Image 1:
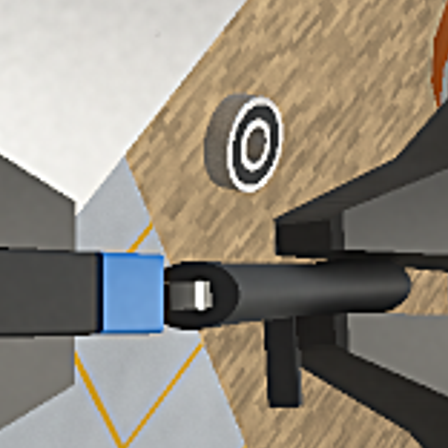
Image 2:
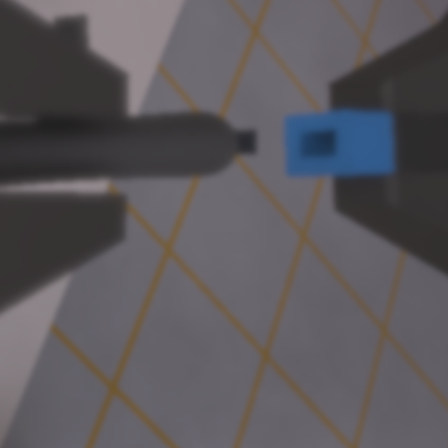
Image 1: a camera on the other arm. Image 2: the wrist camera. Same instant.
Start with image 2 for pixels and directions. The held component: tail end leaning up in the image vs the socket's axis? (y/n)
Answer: no
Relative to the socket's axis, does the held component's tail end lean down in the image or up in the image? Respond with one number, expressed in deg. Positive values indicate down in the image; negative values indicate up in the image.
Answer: 2.0
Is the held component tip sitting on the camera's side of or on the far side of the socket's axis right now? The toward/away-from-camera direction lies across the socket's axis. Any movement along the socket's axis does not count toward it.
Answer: far side
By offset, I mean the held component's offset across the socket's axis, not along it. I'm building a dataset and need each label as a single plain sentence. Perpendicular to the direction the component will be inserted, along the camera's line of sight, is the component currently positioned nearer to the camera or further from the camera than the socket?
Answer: It is positioned further from the camera.
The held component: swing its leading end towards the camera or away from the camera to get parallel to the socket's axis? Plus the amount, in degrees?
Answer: 3.0° away
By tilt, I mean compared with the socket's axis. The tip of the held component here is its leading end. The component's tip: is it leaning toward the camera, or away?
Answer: toward
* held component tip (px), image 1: (150, 297)
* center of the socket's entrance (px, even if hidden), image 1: (123, 293)
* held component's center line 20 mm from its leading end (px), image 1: (277, 291)
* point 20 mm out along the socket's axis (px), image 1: (273, 294)
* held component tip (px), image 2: (241, 142)
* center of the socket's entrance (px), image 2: (318, 144)
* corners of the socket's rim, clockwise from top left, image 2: (299, 132), (336, 129), (337, 156), (300, 158)
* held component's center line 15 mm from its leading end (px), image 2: (120, 147)
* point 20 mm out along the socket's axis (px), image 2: (177, 142)
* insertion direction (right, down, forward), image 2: [0.66, 0.00, 0.75]
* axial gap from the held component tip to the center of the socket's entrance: 7.3 mm
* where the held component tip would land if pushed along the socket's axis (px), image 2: (289, 142)
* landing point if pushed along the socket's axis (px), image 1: (90, 297)
